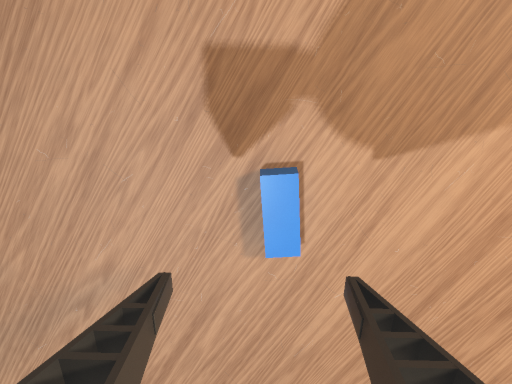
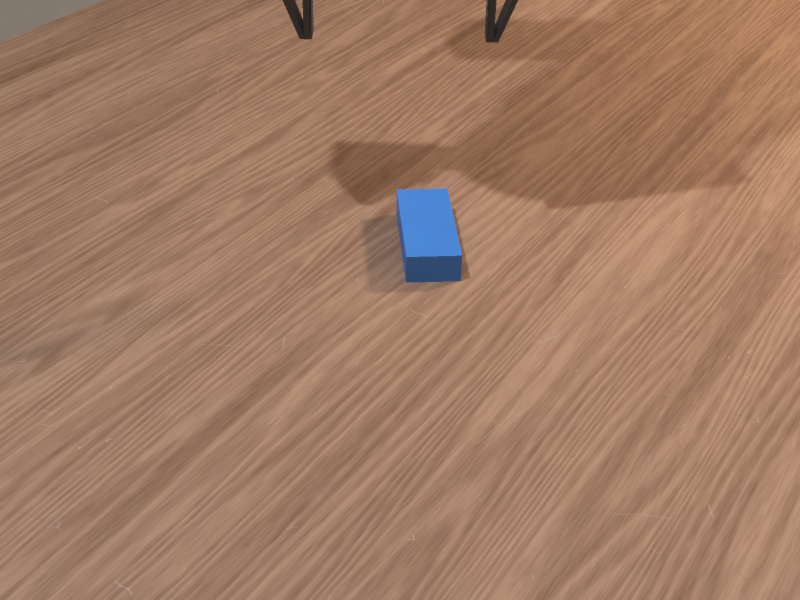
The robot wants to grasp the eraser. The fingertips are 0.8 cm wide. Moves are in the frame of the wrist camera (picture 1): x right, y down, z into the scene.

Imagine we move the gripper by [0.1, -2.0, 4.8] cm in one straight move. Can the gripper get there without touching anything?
Yes.

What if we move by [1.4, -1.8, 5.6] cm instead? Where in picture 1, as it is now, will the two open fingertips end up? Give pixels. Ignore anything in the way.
[225, 220] and [344, 222]

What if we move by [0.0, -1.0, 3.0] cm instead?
[188, 242] and [327, 245]

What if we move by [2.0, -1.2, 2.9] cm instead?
[233, 238] and [373, 241]

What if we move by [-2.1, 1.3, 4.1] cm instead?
[150, 287] and [279, 290]

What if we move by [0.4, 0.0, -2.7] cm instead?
[162, 306] and [383, 311]

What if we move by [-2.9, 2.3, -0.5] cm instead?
[87, 351] and [265, 356]

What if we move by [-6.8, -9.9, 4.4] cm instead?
[56, 57] and [183, 59]

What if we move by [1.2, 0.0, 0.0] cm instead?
[205, 281] and [377, 285]
